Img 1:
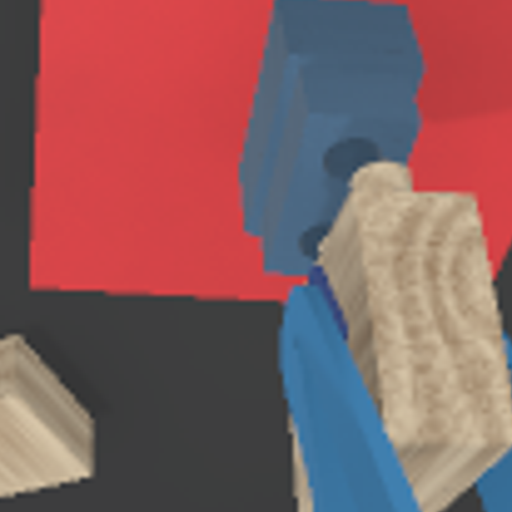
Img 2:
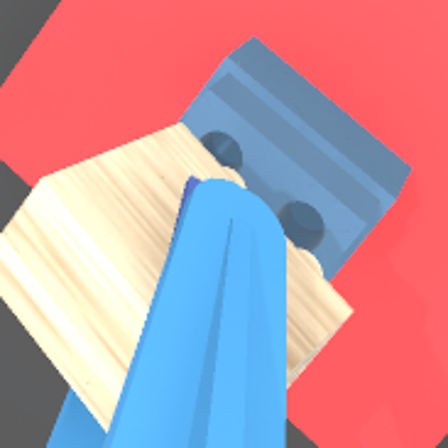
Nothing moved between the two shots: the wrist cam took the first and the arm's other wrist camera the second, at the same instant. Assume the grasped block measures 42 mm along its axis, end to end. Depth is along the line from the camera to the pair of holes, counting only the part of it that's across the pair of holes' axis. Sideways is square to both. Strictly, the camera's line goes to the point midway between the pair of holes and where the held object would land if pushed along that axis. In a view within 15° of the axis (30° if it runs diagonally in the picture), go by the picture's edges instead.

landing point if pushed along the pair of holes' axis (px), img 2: [274, 217]

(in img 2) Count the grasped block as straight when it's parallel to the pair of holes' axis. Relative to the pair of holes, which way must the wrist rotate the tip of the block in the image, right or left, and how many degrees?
Left, 10 degrees

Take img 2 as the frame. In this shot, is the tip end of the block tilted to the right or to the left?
It's tilted to the right.
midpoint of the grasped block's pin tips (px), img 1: [362, 209]
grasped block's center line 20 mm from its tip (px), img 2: [194, 276]
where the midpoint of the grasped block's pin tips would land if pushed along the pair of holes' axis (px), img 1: [356, 181]
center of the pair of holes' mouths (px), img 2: [258, 191]
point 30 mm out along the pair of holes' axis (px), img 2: [186, 276]
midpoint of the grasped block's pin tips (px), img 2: [263, 231]

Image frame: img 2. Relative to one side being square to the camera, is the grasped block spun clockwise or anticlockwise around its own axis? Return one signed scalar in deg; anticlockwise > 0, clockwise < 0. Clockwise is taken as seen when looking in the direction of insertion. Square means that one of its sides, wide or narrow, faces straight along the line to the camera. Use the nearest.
16
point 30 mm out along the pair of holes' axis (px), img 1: [367, 372]

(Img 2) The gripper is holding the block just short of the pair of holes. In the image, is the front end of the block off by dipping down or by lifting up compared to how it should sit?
down

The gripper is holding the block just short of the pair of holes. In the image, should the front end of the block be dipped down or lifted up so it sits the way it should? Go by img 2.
up

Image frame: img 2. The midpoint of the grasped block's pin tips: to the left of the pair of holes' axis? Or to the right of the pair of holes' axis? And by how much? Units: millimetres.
3 mm right

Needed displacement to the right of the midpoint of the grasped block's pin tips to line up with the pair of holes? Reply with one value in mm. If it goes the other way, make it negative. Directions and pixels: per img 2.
-3

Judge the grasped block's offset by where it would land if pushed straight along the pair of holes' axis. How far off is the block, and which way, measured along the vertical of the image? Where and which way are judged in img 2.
4 mm toward the bottom

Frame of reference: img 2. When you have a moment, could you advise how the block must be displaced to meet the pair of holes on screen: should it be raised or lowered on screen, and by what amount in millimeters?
Raised, 4 mm
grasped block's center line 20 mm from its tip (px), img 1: [381, 340]
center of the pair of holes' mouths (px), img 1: [339, 202]
